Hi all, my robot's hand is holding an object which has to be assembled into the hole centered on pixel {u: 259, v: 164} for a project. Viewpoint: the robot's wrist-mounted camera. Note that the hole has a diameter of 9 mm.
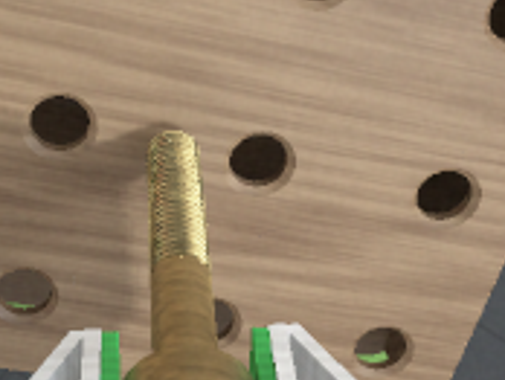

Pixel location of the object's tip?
(173, 151)
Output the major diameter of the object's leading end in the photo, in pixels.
52
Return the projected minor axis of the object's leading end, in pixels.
43
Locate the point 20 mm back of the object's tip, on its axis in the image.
(177, 233)
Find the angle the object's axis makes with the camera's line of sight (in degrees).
33
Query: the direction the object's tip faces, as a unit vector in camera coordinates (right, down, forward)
[-0.04, -0.59, 0.81]
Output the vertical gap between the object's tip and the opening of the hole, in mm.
3
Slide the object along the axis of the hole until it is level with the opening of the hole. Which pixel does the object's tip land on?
(171, 143)
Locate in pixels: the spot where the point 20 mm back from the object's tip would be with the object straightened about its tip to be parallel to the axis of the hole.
(183, 221)
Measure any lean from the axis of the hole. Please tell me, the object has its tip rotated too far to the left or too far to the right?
Too far to the right.
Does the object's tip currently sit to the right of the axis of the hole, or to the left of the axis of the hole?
left
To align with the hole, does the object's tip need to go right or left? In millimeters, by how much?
12 mm right
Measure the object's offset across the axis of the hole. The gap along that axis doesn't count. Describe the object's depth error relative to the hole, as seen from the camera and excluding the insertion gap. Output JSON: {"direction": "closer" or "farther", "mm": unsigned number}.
{"direction": "closer", "mm": 7}
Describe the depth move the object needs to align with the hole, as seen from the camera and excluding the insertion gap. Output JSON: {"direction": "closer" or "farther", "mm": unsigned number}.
{"direction": "farther", "mm": 7}
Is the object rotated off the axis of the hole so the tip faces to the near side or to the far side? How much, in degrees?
5° to the near side
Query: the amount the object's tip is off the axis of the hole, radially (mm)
14
